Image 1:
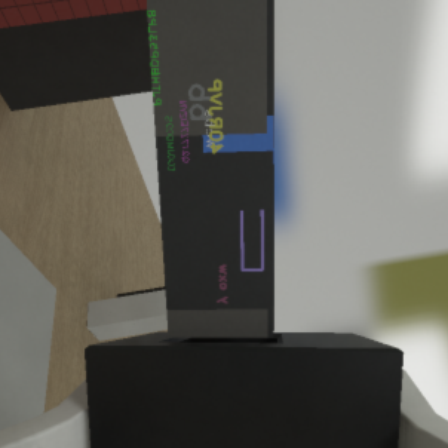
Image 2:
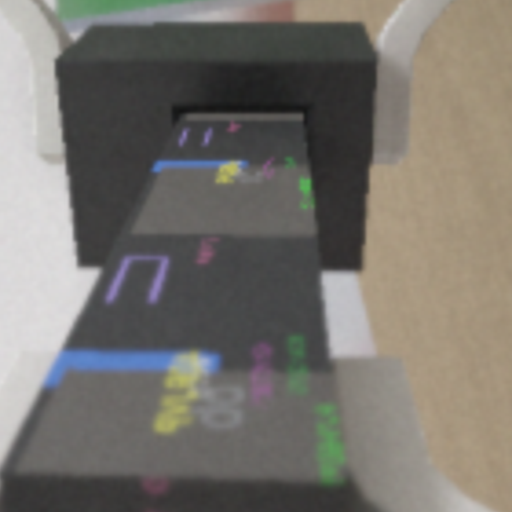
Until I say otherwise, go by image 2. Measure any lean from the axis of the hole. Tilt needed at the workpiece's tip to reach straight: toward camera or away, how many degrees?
Toward, 5°
